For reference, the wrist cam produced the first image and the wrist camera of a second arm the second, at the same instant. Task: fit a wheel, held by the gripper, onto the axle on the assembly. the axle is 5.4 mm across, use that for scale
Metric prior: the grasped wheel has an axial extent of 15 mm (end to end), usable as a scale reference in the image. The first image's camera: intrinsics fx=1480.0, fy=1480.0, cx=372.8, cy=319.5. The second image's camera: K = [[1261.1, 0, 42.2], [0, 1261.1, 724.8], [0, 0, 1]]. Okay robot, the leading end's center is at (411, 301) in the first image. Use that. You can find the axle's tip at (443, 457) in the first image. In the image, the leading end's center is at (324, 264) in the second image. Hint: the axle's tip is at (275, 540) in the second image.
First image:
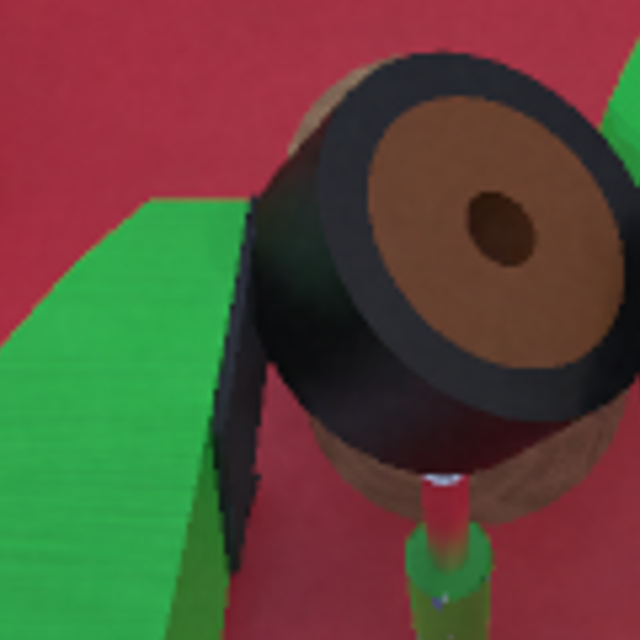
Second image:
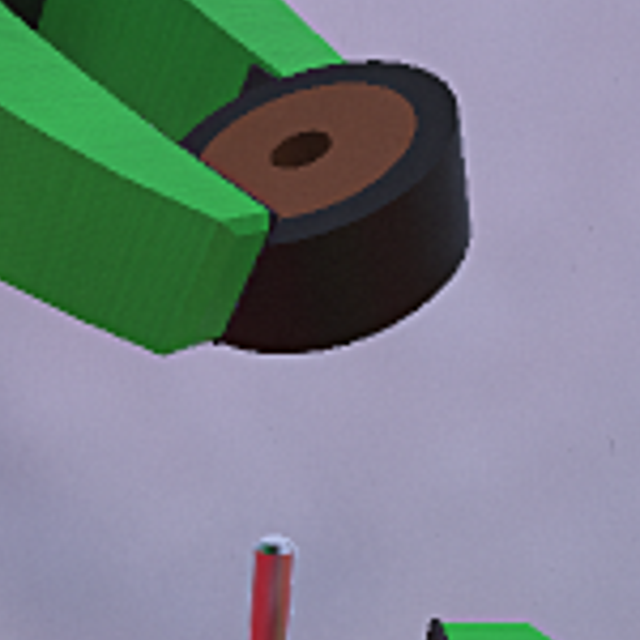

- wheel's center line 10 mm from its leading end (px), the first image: (470, 253)
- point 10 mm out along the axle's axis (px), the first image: (441, 424)
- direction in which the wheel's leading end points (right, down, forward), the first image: [-0.47, 0.38, 0.80]
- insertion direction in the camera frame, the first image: [0.06, 0.41, 0.91]
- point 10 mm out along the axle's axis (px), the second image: (280, 462)
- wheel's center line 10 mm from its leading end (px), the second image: (308, 188)
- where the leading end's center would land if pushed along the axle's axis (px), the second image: (303, 540)
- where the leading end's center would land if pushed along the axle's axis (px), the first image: (422, 432)

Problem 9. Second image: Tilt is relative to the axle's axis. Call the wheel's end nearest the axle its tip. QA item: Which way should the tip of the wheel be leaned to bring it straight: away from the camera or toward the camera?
The tip should be leaned 28° toward the camera.

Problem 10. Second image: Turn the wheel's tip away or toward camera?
toward

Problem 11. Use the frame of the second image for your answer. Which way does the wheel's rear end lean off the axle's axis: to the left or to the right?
left

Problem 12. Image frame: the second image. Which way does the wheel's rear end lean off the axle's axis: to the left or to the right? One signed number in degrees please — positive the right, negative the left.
-14
